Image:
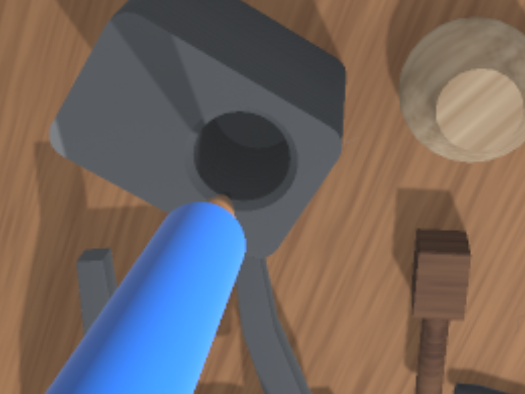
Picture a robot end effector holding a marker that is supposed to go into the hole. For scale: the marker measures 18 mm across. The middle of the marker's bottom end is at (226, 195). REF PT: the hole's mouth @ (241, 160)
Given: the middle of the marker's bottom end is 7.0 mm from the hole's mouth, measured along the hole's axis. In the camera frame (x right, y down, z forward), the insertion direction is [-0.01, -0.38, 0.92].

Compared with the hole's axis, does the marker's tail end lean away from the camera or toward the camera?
Toward
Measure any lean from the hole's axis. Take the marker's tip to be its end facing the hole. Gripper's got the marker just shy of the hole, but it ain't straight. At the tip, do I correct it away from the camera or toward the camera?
Toward
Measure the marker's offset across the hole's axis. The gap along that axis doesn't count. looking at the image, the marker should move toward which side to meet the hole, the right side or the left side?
the right side
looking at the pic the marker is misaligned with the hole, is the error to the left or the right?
to the left
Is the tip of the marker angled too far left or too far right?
Too far right
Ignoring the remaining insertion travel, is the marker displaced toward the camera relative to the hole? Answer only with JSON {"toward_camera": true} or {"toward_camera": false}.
{"toward_camera": false}
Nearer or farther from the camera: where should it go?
nearer
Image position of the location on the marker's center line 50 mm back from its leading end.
(190, 265)
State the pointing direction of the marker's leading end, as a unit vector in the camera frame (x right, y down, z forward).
[-0.01, -0.23, 0.97]
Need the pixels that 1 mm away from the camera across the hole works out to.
3.7
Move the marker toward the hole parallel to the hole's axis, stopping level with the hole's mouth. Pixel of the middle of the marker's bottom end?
(230, 183)
